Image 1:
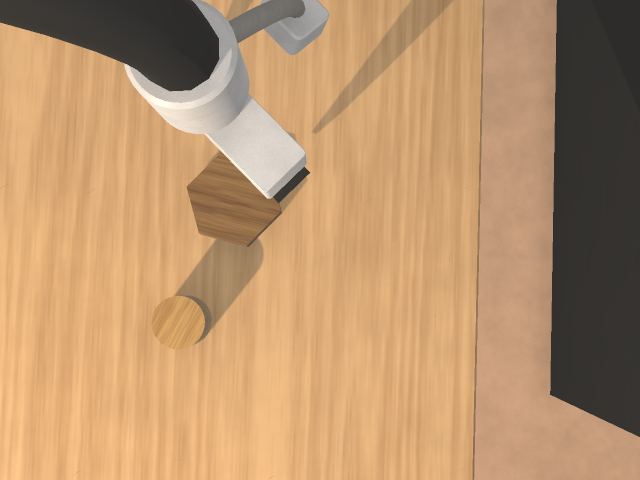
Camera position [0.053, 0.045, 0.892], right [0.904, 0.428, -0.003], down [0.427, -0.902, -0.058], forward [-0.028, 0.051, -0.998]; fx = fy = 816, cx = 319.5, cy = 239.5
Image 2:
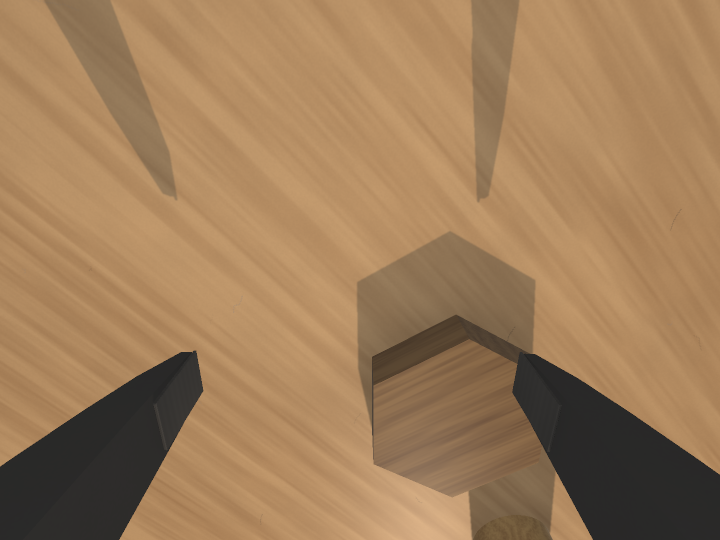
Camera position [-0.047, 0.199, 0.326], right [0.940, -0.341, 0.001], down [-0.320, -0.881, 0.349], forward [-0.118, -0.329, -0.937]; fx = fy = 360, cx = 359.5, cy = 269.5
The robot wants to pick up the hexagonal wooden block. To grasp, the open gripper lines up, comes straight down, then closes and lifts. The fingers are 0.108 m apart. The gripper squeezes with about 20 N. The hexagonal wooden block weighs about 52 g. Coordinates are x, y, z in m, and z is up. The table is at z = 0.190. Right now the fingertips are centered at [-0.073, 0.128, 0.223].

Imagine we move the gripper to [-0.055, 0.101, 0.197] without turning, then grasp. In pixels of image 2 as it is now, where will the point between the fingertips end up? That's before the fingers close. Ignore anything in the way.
[419, 373]

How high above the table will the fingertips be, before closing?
0.007 m

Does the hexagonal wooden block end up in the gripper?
Yes
